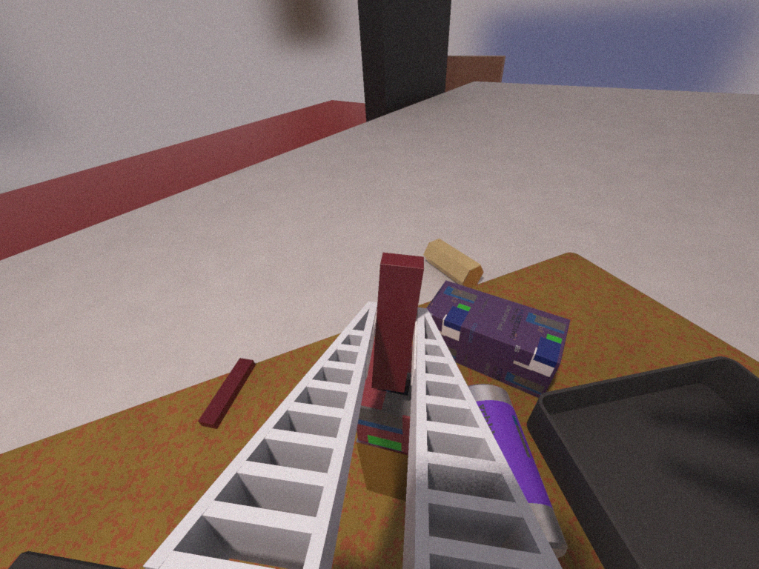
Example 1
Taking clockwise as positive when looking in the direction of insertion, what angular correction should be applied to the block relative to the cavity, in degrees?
8°
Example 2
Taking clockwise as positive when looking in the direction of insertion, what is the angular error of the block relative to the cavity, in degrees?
-8°
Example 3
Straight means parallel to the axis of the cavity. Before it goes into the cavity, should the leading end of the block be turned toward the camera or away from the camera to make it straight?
away
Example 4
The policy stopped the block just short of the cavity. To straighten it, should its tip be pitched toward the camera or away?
Its tip should be pitched away from the camera.
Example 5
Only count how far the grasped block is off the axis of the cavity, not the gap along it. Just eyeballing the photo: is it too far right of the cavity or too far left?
It's too far left.
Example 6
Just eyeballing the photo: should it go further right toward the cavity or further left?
It should go further right.
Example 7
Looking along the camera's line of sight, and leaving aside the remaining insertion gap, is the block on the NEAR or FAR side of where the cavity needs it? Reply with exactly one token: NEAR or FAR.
NEAR
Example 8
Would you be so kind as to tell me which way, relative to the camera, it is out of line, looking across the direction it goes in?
Toward the camera
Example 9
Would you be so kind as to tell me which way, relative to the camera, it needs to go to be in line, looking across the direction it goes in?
Away from the camera
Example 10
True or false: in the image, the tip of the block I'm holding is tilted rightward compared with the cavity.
False
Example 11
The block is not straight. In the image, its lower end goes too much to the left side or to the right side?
left
